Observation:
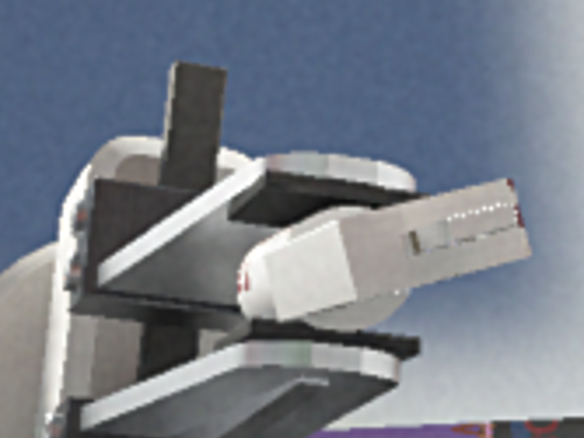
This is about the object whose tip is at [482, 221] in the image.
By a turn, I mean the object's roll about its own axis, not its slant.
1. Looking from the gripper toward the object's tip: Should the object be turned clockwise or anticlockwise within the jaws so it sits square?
anticlockwise

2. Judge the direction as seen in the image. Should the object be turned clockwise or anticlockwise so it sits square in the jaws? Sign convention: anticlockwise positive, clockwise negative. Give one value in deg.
-21.2

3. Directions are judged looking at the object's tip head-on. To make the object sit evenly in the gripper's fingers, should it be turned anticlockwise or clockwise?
clockwise
